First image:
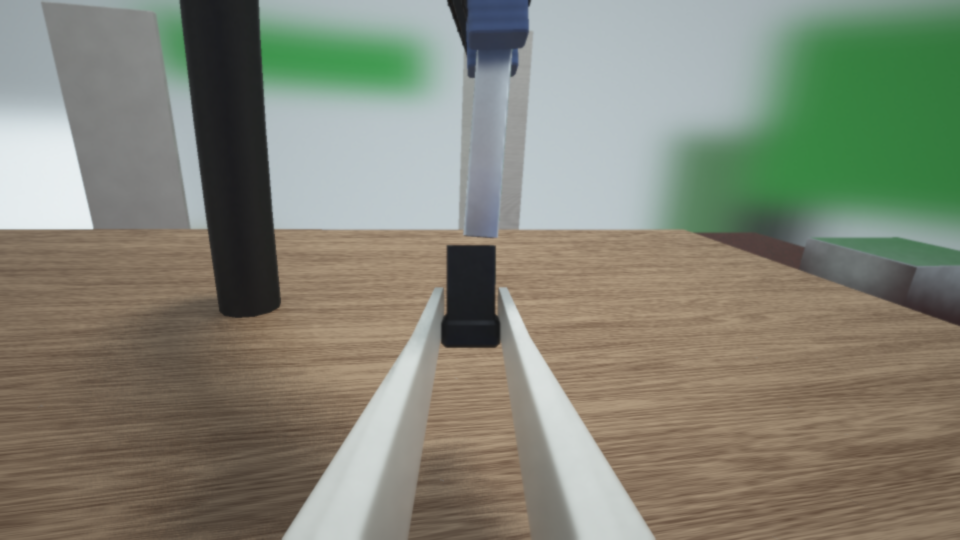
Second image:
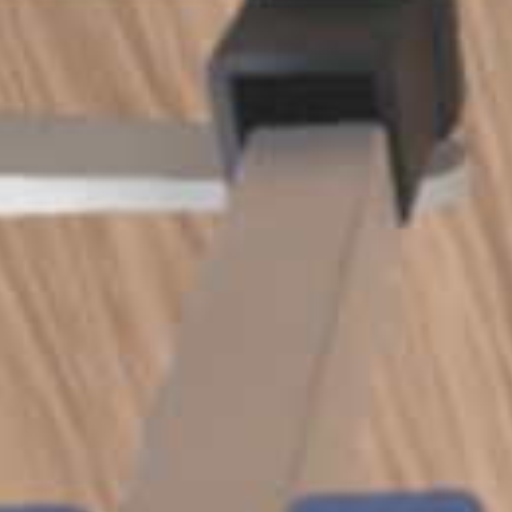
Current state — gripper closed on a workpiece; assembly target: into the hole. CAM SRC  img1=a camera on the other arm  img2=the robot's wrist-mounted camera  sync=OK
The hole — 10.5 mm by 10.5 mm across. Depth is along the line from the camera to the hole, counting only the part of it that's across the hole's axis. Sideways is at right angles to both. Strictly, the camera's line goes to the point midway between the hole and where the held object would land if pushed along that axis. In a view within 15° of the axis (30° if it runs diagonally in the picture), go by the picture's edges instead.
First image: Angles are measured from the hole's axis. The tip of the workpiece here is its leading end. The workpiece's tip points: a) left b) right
a
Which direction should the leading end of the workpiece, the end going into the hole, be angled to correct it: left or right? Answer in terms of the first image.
right
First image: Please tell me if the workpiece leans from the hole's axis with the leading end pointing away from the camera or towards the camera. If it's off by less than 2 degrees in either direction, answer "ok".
ok
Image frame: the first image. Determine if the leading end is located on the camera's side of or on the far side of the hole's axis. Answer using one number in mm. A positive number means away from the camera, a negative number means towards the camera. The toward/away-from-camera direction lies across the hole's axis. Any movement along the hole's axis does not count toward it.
1
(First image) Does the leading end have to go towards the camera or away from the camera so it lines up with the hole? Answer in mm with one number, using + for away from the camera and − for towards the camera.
-1
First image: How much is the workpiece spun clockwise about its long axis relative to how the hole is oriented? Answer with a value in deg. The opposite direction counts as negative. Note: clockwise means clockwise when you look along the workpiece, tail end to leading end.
-1
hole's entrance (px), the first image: [471, 245]
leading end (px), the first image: [480, 236]
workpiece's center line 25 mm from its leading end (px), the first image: [486, 152]
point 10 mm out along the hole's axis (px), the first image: [471, 211]
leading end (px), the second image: [325, 188]
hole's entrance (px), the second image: [310, 143]
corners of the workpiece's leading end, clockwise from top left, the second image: [247, 129], [382, 122], [401, 244], [271, 251]
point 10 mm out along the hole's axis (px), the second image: [287, 194]
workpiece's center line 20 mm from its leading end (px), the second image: [289, 320]
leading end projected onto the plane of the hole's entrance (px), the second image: [331, 175]
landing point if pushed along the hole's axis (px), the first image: [480, 245]
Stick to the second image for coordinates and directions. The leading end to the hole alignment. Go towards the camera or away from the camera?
towards
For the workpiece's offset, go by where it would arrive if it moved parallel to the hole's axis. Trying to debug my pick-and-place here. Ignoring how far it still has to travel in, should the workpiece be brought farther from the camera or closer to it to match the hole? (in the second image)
Closer
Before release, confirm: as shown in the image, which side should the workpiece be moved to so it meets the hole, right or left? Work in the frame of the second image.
Left
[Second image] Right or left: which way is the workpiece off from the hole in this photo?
It's off to the right.
